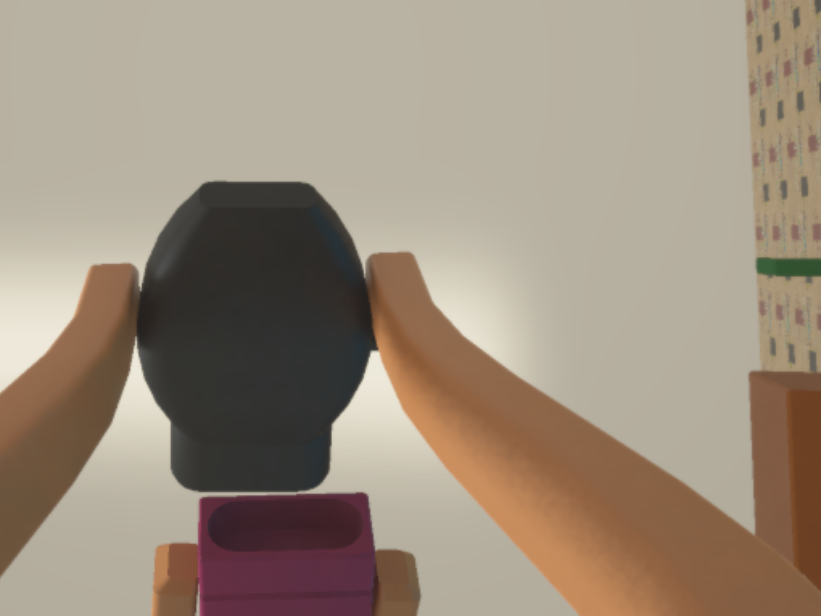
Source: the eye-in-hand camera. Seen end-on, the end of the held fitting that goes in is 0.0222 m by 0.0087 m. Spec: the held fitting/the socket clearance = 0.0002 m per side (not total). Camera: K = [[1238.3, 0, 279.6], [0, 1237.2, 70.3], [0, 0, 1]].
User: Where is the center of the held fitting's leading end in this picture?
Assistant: [250, 472]

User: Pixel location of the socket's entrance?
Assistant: [285, 524]

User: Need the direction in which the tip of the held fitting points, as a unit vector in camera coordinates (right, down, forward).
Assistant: [-0.03, 0.94, 0.35]

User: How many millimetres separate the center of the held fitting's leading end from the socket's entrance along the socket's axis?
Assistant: 11.8 mm

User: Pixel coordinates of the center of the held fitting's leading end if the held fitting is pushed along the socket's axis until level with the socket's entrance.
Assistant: [250, 530]

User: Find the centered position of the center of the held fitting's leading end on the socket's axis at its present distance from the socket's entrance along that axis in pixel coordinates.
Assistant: [285, 466]

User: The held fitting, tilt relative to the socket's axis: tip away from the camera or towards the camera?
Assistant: Towards

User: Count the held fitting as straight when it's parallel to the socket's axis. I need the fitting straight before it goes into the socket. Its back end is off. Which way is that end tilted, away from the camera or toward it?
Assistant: Away from the camera.

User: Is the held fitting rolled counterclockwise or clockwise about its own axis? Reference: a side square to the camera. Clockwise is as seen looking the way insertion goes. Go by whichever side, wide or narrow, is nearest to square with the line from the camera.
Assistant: Counterclockwise

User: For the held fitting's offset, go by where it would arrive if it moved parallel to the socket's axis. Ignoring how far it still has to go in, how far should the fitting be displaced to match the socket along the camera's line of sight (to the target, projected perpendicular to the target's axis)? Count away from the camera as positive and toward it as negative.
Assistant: +1.1 mm
